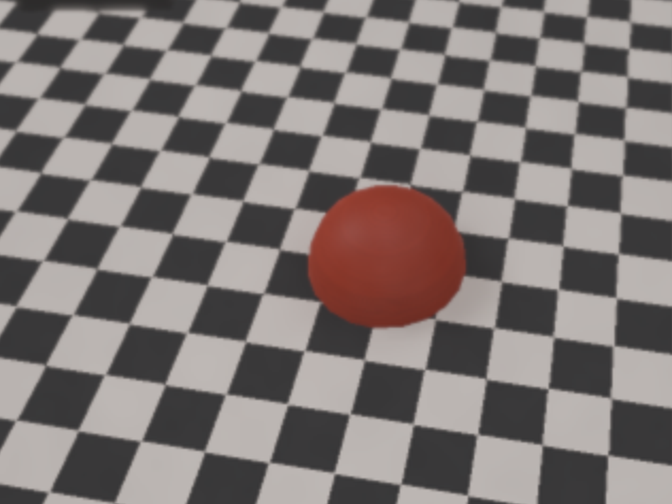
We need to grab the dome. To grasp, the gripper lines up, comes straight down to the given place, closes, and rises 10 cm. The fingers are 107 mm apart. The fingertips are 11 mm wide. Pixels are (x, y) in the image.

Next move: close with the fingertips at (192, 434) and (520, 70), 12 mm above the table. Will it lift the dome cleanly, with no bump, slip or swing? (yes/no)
no
